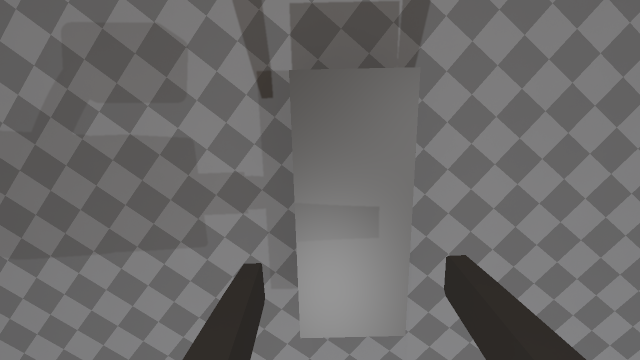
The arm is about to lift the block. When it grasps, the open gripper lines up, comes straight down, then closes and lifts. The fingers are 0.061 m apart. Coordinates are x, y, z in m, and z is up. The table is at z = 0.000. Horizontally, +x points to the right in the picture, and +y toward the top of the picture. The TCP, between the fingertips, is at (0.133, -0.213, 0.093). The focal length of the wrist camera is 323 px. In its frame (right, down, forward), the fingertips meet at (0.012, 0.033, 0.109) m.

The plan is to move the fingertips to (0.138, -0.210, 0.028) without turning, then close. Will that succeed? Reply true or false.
true

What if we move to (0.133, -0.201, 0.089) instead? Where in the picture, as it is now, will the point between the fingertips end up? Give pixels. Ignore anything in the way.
(354, 238)

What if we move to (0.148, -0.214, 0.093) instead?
(399, 279)

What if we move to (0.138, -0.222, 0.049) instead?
(355, 243)

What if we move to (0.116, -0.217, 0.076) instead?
(306, 262)

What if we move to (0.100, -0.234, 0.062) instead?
(271, 281)

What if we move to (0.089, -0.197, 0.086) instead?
(226, 224)

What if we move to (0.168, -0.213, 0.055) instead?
(422, 230)
